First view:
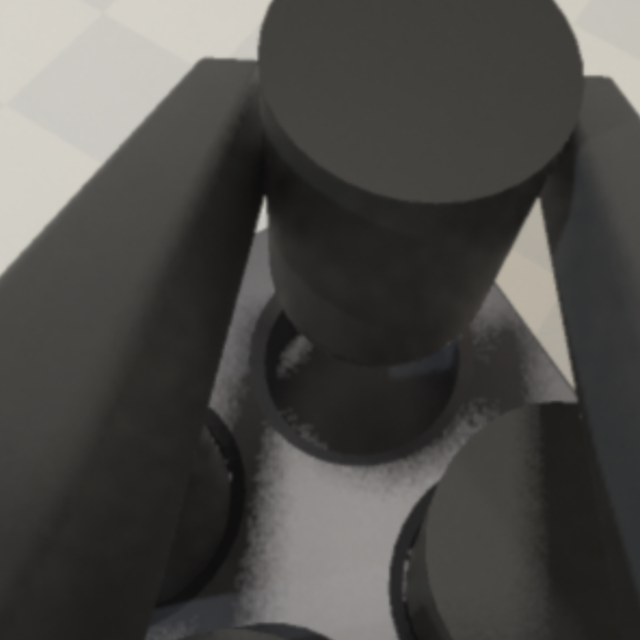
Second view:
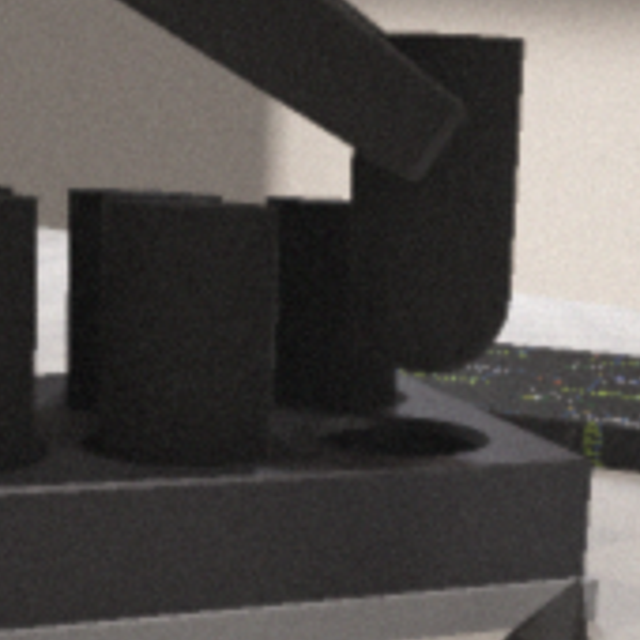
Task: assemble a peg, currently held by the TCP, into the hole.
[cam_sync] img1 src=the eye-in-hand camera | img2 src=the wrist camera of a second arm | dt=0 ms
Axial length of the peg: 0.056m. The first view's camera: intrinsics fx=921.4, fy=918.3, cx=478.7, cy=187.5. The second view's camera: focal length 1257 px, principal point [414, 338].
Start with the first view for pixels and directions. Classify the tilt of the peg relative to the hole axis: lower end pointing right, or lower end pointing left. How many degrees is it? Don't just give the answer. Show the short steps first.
Lower end at [374, 293]
50 mm back along its center line: [416, 97]
If it were straight, that would be at [382, 92]
The difference has a component of 34.6 px right
At about 11.0 px/mm, that's 34.6 / 11.0 = 3.1 mm
Its top leans asin(3.1 / 50) = 4° that way, so its lower end points left
Answer: left, 4°
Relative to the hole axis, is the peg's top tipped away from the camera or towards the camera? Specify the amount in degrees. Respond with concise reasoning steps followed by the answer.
If it were straight, the peg would be seen about 21° from end-on
It's seen about 21° from end-on
Its top leans 21 - 21 = 0°
Answer: 0°
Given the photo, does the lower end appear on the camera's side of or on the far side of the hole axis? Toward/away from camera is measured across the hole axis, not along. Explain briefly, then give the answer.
The first view: lower end at [374, 293], hole at [363, 352]
The second view: lower end at [426, 371], hole at [397, 434]
Let g be the gap along the axis, d the offset away from the first view's camera, and s the offset to the right in the first view
s ≈ 1.4 mm
In the first view it looks 8.1 mm out along the axis: 0.31 g + 0.95 d - 0.02 s = 8.1
In the second view it looks 11.1 mm out along the axis: 0.98 g - 0.04 d - 0.21 s = 11.1
Solving: g = 11.8 mm, d = 4.7 mm
Answer: far side
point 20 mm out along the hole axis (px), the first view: [363, 304]
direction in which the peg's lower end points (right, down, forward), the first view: [-0.18, 0.46, 0.87]
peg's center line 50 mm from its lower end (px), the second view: [438, 76]
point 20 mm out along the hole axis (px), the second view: [403, 322]
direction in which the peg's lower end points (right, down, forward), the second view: [-0.04, 0.98, 0.20]
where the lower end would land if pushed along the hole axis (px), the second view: [422, 438]
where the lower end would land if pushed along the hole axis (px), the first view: [373, 322]
